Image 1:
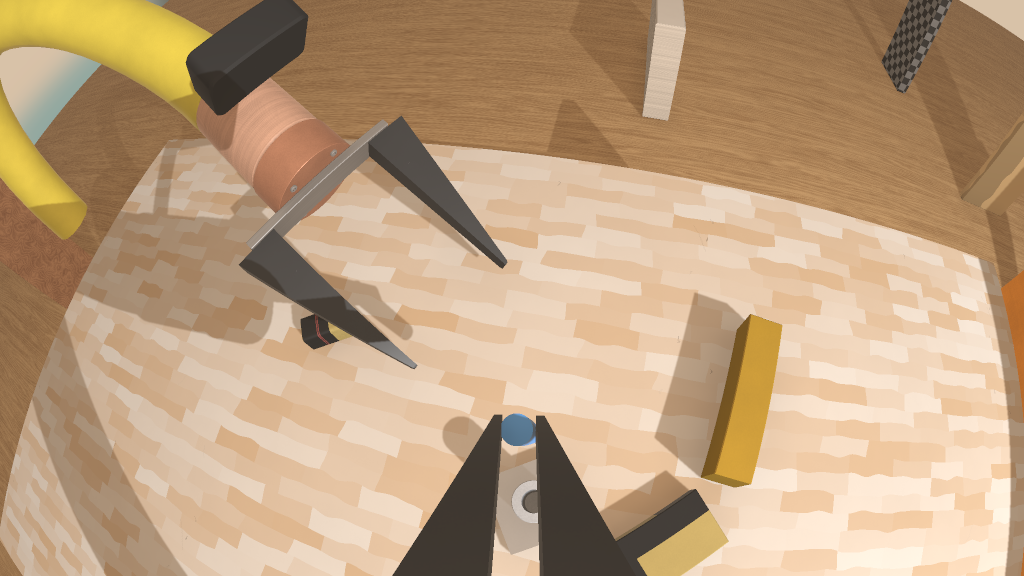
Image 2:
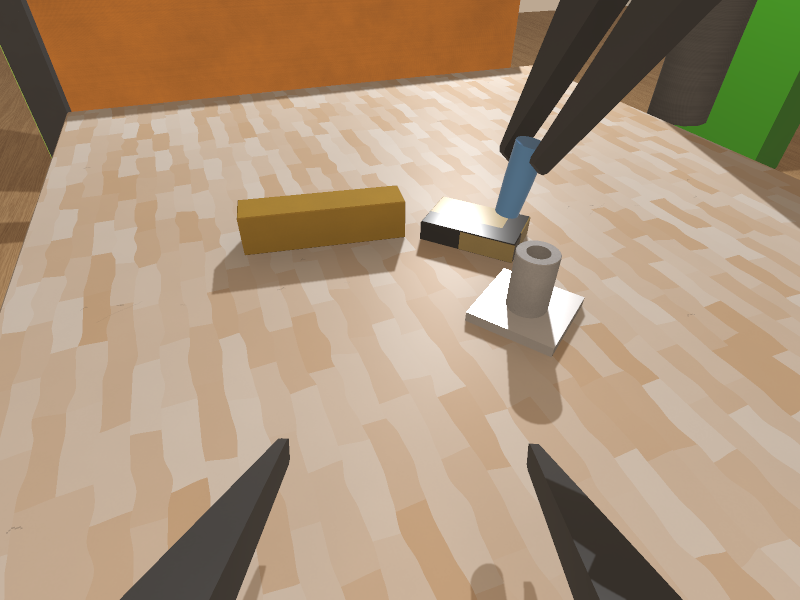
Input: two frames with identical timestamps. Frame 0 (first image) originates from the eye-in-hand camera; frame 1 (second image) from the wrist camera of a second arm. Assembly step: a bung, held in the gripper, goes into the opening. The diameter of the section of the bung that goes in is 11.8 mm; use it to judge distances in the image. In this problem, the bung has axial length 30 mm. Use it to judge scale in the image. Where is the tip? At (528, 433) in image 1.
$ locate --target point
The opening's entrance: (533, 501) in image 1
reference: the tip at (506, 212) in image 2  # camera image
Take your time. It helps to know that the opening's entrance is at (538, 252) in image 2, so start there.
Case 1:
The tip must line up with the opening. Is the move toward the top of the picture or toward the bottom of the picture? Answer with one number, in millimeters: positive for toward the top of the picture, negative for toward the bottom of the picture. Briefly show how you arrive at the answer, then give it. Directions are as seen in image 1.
Tip at (528, 433), opening at (533, 501)
Gap along the axis ≈ 31.8 mm
Pushed straight in, it lands at (531, 443)
Its miss has a component of 57.7 px toward the top of the picture
Scale that way ≈ 1.94 px/mm
Offset = 57.7 / 1.94 = 29.7 mm
Answer: -29.7
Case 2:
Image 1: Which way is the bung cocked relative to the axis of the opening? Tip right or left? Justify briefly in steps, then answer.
Tip at (528, 433)
30 mm back along its center line: (516, 429)
If it were straight, that would be at (524, 419)
The difference has a component of 8.3 px left
At about 2.65 px/mm, that's 8.3 / 2.65 = 3.1 mm
Its tail end leans asin(3.1 / 30) = 6° that way, so its tip points right
Answer: right
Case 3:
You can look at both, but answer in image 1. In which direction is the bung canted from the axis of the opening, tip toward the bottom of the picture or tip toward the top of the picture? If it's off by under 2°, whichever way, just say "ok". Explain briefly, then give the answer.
Tip at (528, 433)
30 mm back along its center line: (516, 429)
If it were straight, that would be at (524, 419)
The difference has a component of 9.7 px toward the bottom of the picture
At about 2.57 px/mm, that's 9.7 / 2.57 = 3.8 mm
Its tail end leans asin(3.8 / 30) = 7° that way, so its tip points toward the top of the picture
Answer: up
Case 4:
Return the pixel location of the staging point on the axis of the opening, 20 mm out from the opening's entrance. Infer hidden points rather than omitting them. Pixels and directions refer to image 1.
(531, 500)
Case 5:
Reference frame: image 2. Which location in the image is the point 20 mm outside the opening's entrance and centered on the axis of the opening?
(547, 216)
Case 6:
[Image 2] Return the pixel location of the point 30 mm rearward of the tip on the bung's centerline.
(531, 144)
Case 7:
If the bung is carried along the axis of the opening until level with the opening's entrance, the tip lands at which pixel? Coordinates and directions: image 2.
(496, 273)
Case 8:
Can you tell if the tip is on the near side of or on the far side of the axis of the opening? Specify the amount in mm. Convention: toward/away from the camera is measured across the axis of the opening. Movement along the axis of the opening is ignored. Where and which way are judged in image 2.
near side, 24.0 mm
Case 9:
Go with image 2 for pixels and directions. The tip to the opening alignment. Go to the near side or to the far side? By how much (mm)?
far side, 24.0 mm
